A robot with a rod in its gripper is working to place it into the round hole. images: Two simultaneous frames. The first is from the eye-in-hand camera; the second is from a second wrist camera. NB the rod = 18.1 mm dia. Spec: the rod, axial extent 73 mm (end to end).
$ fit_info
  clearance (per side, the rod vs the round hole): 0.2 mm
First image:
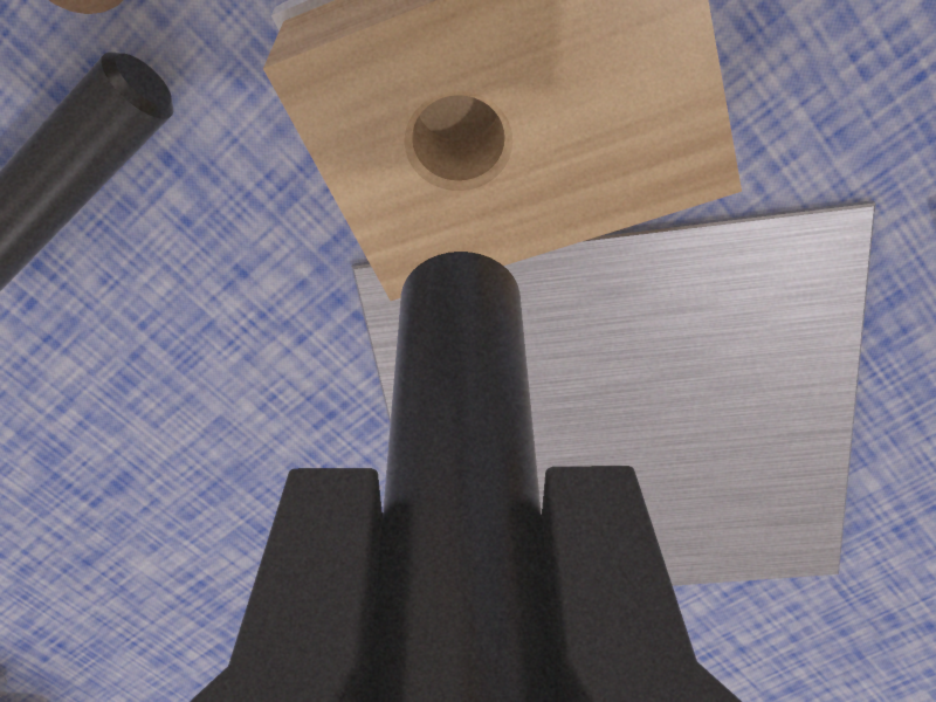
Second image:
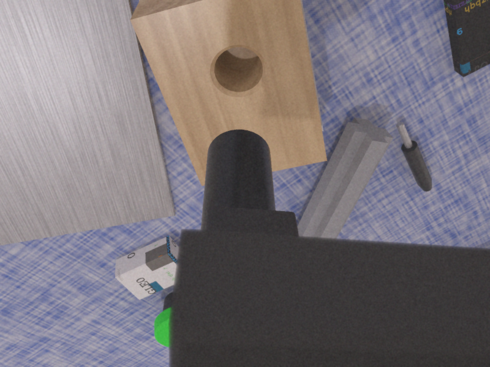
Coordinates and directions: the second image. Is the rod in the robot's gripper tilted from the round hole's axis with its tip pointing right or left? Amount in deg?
0°
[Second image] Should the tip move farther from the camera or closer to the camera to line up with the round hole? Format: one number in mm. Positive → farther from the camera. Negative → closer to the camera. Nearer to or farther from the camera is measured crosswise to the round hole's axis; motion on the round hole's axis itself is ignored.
0.0
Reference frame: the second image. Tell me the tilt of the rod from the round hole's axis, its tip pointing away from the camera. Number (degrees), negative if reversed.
0
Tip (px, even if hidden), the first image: [460, 293]
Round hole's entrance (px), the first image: [458, 143]
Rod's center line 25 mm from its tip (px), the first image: [461, 409]
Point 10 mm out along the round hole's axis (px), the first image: [459, 167]
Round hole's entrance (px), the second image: [238, 72]
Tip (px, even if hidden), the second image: [239, 151]
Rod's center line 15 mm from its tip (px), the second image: [239, 185]
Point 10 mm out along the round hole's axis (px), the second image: [238, 85]
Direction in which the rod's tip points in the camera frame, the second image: [-0.01, -0.66, 0.75]
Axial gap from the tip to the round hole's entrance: 49.5 mm
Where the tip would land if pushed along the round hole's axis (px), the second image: [238, 72]
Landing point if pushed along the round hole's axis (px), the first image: [458, 143]
